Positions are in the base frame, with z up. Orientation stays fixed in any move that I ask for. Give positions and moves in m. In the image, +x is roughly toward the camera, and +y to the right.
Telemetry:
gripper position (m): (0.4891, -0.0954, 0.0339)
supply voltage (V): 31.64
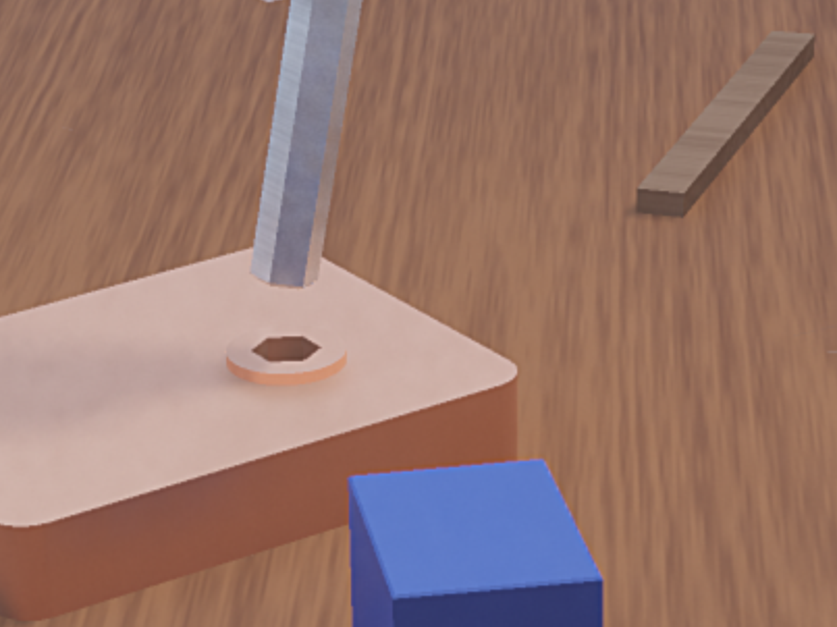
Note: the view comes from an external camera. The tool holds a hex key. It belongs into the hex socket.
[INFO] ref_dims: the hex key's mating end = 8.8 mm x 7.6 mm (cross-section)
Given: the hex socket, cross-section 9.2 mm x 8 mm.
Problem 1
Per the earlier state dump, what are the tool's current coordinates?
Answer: (0.4891, -0.0954, 0.0339)
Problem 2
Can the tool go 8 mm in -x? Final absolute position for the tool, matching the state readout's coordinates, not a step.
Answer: (0.4811, -0.0954, 0.0339)
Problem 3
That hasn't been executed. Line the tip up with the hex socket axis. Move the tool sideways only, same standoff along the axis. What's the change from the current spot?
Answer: (-0.0006, 0.0001, 0.0000)
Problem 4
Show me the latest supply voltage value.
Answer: 31.64 V
